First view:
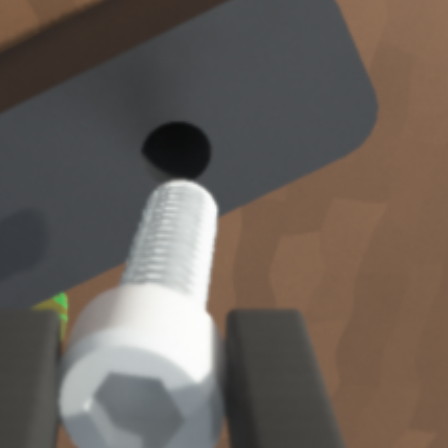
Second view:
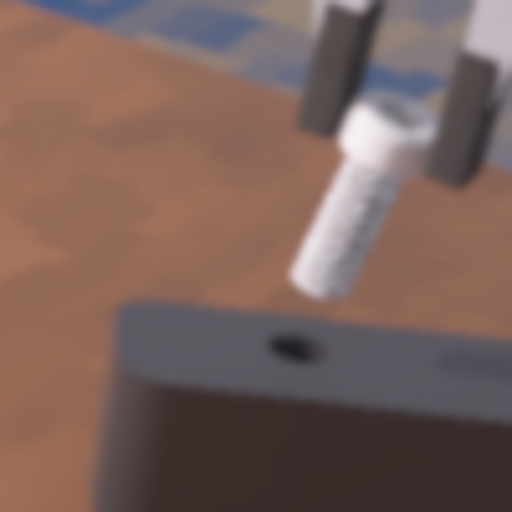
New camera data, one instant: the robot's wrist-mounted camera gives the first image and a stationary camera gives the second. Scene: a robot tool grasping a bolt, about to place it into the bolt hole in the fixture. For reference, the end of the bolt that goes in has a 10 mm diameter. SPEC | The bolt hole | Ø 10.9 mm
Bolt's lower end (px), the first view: [181, 212]
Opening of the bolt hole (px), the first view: [176, 153]
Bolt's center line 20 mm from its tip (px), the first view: [160, 302]
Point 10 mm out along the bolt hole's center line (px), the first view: [186, 187]
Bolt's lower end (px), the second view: [320, 282]
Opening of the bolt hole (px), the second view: [299, 349]
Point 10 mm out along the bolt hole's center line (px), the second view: [308, 296]
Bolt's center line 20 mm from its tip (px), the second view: [365, 189]
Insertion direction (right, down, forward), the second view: [-0.10, 0.93, 0.36]
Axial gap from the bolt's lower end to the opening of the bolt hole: 12 mm
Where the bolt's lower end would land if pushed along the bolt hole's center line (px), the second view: [309, 345]
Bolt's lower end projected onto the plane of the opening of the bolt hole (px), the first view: [170, 169]
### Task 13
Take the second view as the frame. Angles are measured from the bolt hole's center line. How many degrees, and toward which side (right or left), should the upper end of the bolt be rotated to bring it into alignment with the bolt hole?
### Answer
13° to the left
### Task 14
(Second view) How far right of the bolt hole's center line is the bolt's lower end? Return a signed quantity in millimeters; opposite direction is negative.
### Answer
2
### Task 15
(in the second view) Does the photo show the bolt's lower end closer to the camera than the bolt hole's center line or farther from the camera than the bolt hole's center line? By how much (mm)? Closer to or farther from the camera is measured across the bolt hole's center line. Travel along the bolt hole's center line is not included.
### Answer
2 mm farther
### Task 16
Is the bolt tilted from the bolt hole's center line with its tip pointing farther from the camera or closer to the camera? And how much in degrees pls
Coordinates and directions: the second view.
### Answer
8° farther
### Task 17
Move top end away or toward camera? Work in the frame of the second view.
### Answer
away
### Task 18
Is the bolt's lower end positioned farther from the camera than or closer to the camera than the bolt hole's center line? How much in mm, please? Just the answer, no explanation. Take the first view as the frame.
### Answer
2 mm farther
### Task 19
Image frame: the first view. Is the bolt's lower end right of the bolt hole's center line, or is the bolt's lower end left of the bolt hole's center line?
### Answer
Left
